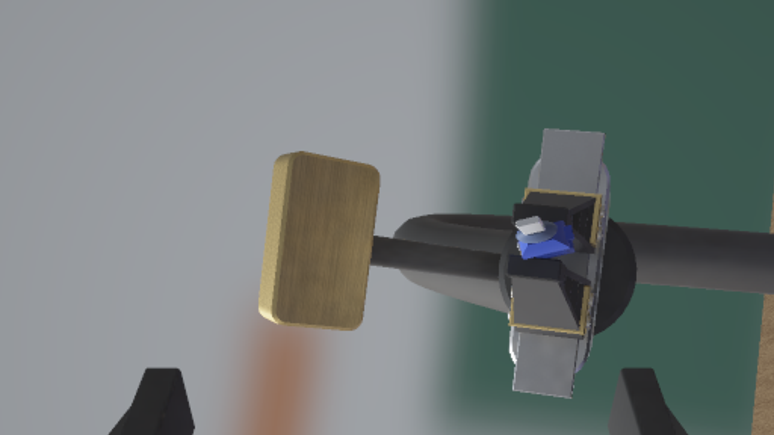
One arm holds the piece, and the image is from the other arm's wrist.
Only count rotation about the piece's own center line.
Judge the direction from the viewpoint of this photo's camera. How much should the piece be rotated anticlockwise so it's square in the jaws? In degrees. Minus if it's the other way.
-19
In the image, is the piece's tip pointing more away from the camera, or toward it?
Toward
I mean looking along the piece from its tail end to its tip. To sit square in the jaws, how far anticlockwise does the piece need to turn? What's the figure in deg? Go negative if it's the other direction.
19
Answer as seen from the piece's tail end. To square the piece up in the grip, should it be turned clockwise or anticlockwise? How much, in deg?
19° anticlockwise
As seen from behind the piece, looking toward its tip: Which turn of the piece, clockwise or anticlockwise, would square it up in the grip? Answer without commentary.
Anticlockwise
